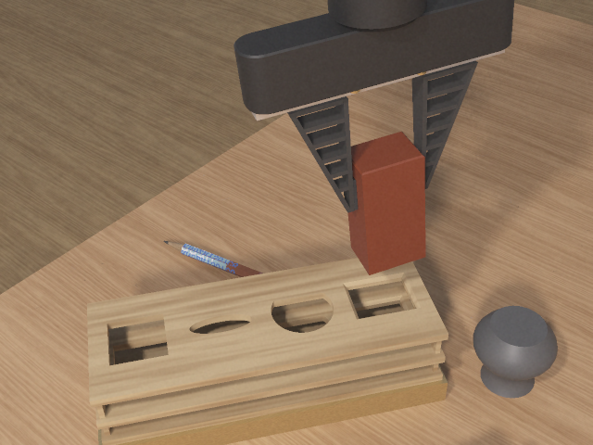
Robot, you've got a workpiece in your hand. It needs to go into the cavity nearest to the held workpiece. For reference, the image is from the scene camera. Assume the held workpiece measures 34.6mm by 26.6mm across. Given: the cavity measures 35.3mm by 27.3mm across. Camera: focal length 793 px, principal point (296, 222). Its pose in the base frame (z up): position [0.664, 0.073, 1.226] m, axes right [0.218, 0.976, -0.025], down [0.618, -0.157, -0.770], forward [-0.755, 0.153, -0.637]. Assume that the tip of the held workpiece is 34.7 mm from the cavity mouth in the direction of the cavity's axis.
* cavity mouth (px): (381, 295)
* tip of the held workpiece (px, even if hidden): (387, 253)
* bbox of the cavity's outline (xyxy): [346, 275, 416, 316]
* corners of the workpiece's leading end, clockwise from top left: (353, 248), (404, 232), (423, 257), (370, 275)
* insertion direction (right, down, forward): [0.02, 0.77, 0.64]
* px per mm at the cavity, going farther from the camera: 1.2
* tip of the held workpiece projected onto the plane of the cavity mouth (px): (385, 296)
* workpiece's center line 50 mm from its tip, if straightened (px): (392, 182)
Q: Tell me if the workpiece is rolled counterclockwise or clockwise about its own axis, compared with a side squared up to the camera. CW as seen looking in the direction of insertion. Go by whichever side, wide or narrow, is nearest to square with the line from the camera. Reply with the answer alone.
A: counterclockwise
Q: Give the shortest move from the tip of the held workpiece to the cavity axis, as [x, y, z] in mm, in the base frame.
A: [-1.4, -2.1, 0.0]
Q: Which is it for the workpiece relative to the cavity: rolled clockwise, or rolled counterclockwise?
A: counterclockwise
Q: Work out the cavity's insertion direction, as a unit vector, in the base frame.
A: [0.00, 0.00, -1.00]
